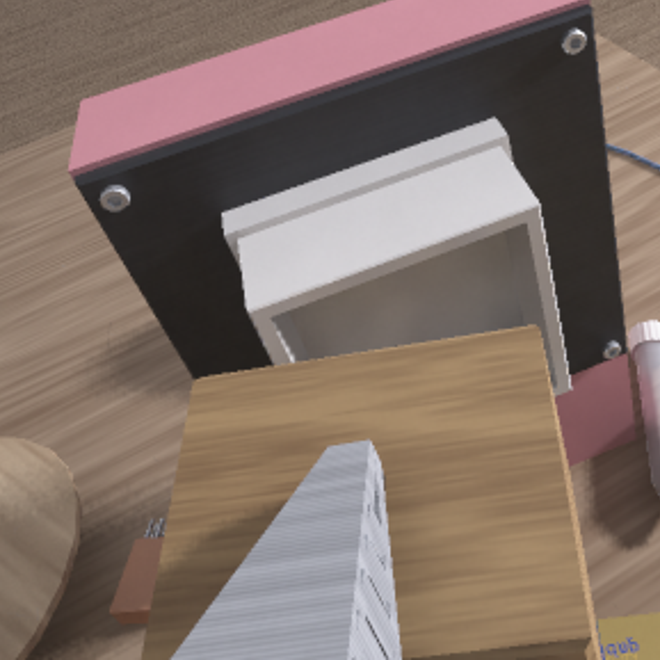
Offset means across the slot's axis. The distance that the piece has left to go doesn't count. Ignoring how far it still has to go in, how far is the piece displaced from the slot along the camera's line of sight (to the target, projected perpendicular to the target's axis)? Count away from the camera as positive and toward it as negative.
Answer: -20.9 mm
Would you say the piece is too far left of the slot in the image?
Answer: Yes
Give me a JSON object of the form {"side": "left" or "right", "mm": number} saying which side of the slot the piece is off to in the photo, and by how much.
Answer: {"side": "left", "mm": 8.3}
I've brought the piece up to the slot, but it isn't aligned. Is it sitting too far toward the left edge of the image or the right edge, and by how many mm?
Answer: The left edge, 8.3 mm
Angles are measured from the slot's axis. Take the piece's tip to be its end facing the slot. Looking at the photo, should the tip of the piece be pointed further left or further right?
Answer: It should be pointed further left.
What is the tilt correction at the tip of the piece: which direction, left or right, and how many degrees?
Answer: Left, 16°
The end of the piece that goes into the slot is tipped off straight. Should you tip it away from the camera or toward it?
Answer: away
